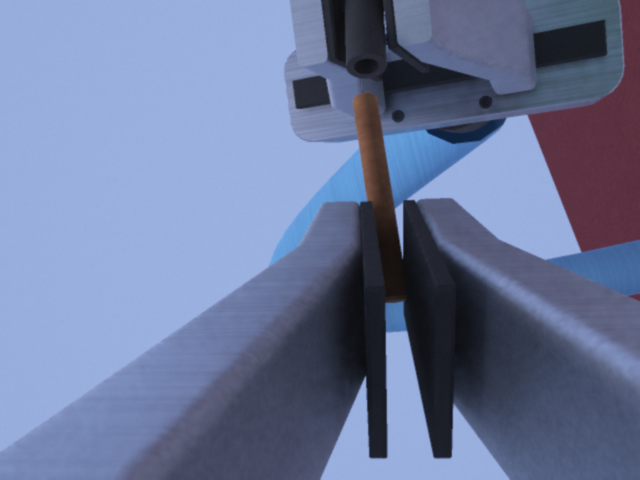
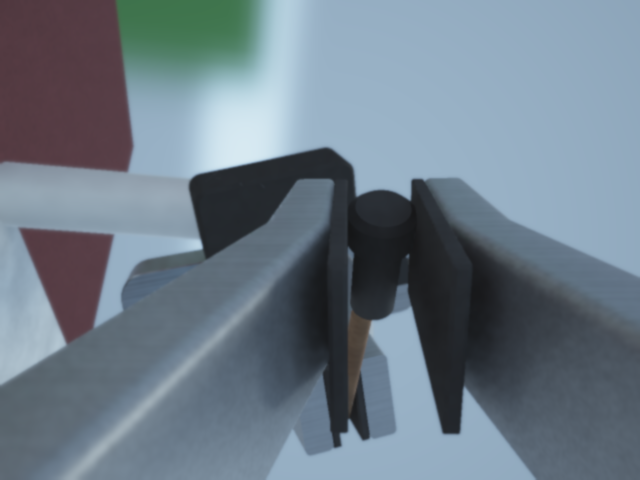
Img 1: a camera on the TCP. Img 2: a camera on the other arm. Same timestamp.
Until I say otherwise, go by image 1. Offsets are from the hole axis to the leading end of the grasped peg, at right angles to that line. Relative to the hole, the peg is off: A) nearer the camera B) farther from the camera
A
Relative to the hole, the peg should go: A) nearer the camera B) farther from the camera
B
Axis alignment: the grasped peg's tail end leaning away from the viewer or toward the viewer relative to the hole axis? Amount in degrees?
away, 3°
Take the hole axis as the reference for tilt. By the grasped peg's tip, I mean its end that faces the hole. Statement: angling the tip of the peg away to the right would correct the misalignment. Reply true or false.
true
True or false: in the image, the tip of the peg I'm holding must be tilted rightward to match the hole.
True
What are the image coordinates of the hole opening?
(366, 66)
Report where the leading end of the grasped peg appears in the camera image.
(364, 97)
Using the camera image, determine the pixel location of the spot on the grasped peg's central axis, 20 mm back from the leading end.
(379, 196)
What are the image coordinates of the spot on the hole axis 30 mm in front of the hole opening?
(371, 201)
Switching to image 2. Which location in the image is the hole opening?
(372, 302)
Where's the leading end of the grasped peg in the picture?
(362, 312)
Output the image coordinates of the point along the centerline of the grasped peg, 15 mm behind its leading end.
(352, 357)
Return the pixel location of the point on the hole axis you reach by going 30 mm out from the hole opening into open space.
(362, 385)
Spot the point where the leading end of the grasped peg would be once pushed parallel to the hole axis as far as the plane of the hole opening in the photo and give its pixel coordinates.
(365, 277)
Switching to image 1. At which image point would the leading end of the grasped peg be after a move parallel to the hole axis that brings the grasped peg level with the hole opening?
(362, 47)
